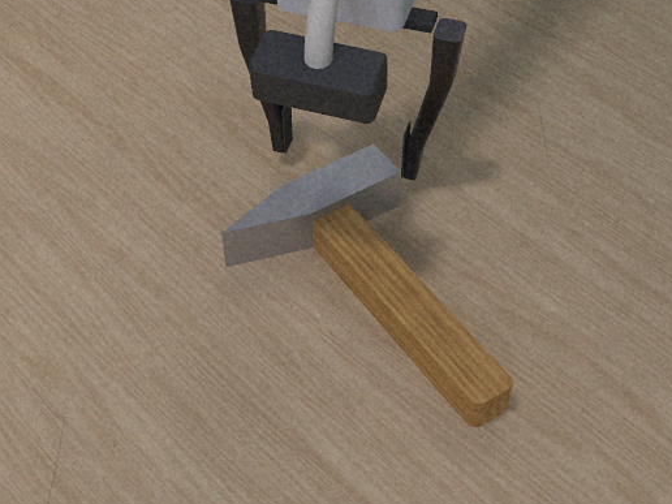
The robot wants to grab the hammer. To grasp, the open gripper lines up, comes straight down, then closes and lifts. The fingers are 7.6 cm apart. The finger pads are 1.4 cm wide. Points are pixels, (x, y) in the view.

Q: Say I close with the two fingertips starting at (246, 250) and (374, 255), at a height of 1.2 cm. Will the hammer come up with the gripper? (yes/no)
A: no
